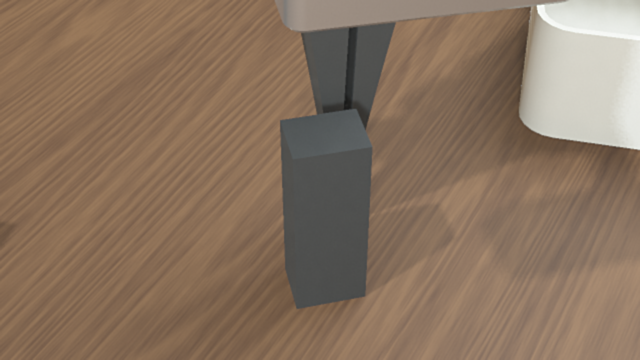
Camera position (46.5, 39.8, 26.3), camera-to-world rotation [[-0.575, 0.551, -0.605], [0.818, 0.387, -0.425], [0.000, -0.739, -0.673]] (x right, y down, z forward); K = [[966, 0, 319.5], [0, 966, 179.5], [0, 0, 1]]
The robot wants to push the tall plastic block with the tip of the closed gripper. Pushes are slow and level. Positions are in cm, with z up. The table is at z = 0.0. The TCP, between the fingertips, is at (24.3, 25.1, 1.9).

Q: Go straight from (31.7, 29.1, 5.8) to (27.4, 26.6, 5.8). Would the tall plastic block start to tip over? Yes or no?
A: Yes
